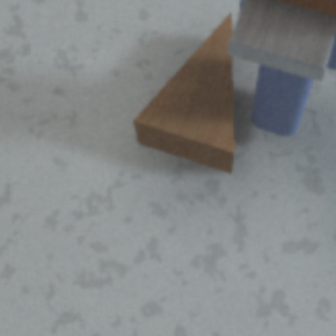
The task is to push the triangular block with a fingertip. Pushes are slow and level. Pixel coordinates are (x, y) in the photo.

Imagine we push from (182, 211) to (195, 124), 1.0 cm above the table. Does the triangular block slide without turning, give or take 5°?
Yes.
